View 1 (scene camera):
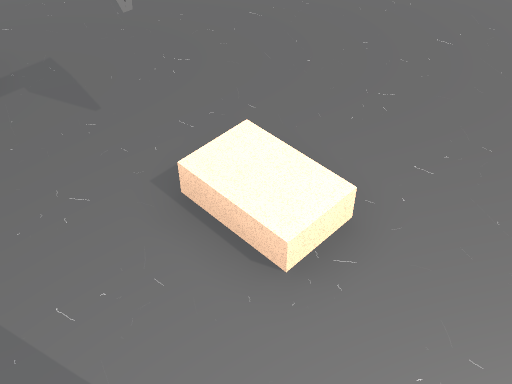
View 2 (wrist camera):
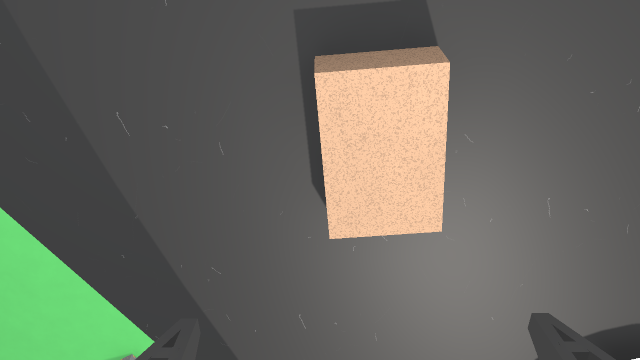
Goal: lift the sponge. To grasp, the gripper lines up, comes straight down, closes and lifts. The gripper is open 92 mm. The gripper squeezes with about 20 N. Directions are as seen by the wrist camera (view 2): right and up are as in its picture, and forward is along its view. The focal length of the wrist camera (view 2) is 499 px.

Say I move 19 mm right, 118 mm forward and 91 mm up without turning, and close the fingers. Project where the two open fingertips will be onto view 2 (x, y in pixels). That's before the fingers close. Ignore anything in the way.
(291, 82) and (470, 78)

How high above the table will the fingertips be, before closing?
12 mm

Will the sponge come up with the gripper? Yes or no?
Yes

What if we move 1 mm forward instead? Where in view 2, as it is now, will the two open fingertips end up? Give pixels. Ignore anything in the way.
(199, 325) and (528, 320)

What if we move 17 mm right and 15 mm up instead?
(260, 270) and (591, 265)

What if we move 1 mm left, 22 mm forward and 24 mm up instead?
(213, 232) and (498, 227)

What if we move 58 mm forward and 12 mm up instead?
(234, 253) and (467, 249)

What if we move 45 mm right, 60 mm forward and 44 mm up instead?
(346, 172) and (578, 167)
